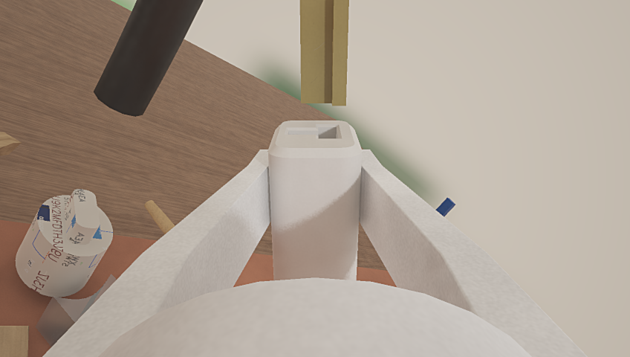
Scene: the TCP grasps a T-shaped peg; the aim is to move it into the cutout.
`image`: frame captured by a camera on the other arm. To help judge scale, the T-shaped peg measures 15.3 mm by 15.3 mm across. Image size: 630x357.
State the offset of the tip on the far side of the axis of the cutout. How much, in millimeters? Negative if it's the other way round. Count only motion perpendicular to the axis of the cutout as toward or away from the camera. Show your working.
Tip at (323,101), cutout at (312,131)
Gap along the axis ≈ 9.3 mm
Pushed straight in, it lands at (322,127)
Its miss has a component of 3.7 px farther from the camera
Scale that way ≈ 0.72 px/mm
Offset = 3.7 / 0.72 = 5.1 mm
=> 5.1
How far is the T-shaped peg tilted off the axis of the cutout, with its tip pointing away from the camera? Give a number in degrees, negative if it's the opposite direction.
0
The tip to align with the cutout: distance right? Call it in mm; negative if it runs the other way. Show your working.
Tip at (323,101), cutout at (312,131)
Gap along the axis ≈ 9.3 mm
Pushed straight in, it lands at (322,127)
Its miss has a component of 10.0 px right
Scale that way ≈ 2.82 px/mm
Offset = 10.0 / 2.82 = 3.5 mm
=> -3.5
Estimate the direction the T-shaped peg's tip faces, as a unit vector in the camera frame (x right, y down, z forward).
[0.00, 0.93, 0.37]
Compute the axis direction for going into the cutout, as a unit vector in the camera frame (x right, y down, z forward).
[0.00, 0.93, 0.37]
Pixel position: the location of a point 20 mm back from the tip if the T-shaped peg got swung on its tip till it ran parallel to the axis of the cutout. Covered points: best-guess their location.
(323,41)
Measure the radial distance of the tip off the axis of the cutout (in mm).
6.3
